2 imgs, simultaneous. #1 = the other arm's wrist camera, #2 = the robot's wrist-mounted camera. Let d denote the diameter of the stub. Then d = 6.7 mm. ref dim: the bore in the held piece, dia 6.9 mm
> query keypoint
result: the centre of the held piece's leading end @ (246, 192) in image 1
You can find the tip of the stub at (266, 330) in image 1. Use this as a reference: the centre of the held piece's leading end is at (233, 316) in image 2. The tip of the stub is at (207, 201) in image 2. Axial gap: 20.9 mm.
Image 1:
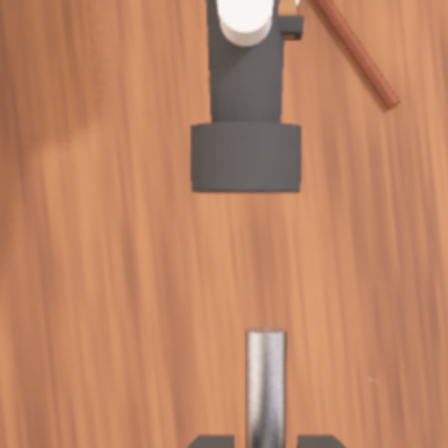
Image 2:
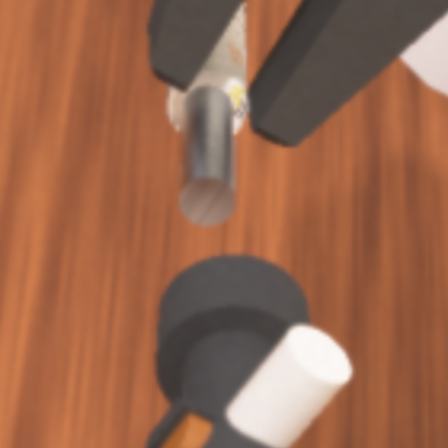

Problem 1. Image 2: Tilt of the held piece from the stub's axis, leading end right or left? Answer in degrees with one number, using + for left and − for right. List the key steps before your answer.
Leading end at (233, 316)
20 mm back along its center line: (233, 437)
If it were straight, that would be at (236, 435)
The difference has a component of 2.1 px left
At about 9.98 px/mm, that's 2.1 / 9.98 = 0.2 mm
Its rear end leans asin(0.2 / 20) = 1° that way, so its leading end points right
So: -1

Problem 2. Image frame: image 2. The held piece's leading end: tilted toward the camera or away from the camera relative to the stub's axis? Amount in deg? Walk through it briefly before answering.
Leading end at (233, 316)
20 mm back along its center line: (233, 437)
If it were straight, that would be at (236, 435)
The difference has a component of 2.0 px away from the camera
At about 7.62 px/mm, that's 2.0 / 7.62 = 0.3 mm
Its rear end leans asin(0.3 / 20) = 1° that way, so its leading end points toward the camera
So: 1° toward

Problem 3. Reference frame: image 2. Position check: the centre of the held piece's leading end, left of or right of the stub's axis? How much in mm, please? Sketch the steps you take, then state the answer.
Leading end at (233, 316), stub at (207, 201)
Gap along the axis ≈ 20.9 mm
Pushed straight on, it lands at (231, 211)
Its miss has a component of 24.2 px right
Scale that way ≈ 8.44 px/mm
Offset = 24.2 / 8.44 = 2.9 mm
So: 2.9 mm right

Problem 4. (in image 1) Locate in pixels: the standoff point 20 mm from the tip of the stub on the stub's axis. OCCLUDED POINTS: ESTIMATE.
(266, 198)

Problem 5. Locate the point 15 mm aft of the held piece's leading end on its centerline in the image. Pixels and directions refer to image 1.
(246, 86)

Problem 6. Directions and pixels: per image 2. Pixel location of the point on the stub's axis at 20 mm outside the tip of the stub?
(207, 301)

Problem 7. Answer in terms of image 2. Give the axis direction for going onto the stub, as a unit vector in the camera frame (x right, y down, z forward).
[-0.01, -0.72, 0.70]

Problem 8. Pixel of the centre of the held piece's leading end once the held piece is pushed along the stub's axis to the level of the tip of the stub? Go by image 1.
(246, 330)

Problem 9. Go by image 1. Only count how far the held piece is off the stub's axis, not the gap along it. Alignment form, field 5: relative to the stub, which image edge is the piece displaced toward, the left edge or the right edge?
Left edge
